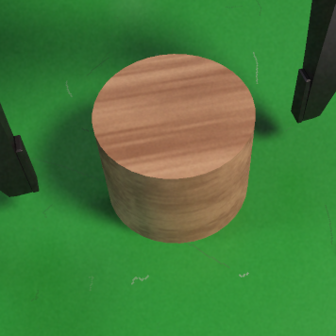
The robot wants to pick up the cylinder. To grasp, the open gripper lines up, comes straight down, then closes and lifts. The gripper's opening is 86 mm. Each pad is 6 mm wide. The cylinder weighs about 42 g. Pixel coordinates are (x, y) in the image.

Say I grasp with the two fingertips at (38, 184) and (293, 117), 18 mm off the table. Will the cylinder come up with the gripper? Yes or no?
Yes
